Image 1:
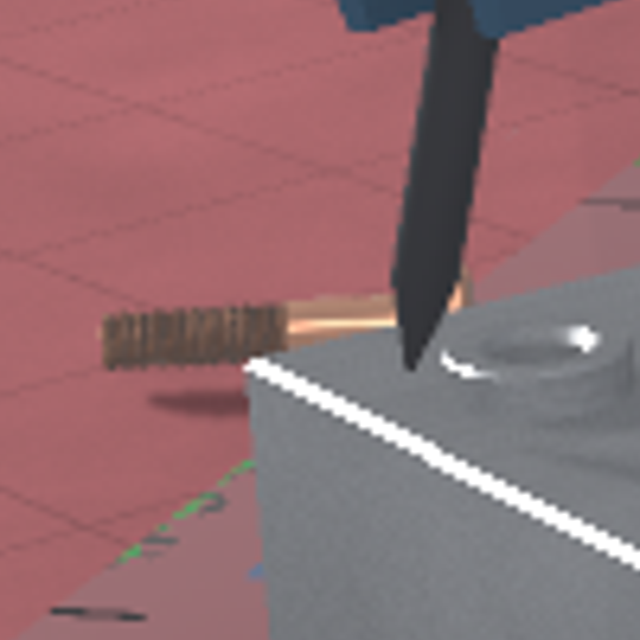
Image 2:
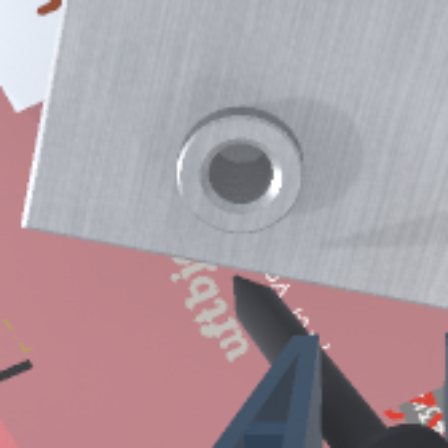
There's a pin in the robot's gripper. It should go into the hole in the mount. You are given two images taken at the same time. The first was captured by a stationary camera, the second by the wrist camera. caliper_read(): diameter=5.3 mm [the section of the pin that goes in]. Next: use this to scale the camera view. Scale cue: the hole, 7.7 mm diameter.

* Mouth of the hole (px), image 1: [536, 344]
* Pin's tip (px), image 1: [410, 368]
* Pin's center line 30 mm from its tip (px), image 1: [465, 30]
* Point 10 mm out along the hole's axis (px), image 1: [527, 222]
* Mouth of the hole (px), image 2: [241, 176]
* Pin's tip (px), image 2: [235, 278]
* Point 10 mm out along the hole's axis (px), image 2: [240, 209]
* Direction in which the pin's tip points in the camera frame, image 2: [-0.43, -0.32, 0.84]
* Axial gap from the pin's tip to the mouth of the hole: 1 mm
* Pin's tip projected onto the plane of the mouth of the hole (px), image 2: [235, 273]
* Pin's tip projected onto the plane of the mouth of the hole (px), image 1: [411, 385]

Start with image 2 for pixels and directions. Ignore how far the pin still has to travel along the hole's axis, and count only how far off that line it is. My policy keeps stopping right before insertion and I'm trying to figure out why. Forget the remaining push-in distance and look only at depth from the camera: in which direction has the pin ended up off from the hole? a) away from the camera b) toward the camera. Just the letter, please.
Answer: a

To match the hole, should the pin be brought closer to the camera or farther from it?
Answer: Closer

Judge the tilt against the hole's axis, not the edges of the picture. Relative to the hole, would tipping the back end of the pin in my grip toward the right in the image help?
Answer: No

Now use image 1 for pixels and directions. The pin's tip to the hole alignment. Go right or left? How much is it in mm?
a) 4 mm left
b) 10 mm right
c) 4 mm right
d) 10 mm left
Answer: b

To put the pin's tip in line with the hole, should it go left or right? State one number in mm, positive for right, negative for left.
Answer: 10
